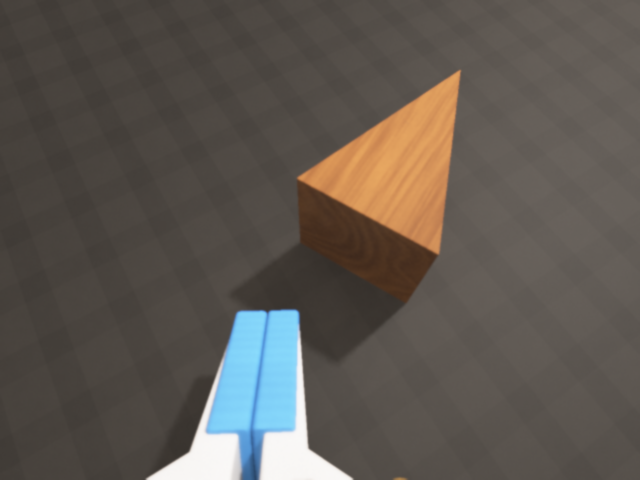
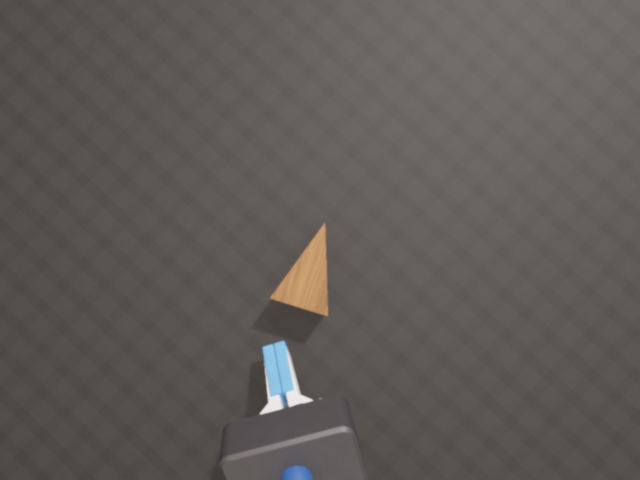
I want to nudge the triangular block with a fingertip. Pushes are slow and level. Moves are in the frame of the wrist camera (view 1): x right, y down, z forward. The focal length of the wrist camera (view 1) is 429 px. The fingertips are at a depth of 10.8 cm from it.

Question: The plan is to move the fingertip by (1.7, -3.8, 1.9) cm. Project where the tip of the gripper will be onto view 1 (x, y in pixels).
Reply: (335, 198)

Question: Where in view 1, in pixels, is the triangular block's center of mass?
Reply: (389, 198)

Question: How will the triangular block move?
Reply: It slides, and turns clockwise by about 30° (seen from above).

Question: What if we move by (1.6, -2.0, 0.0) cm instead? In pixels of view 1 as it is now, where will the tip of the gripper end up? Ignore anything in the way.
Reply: (334, 260)

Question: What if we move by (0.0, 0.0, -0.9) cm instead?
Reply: (264, 349)

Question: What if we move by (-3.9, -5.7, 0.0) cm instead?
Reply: (114, 112)

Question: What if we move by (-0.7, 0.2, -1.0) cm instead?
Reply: (234, 360)
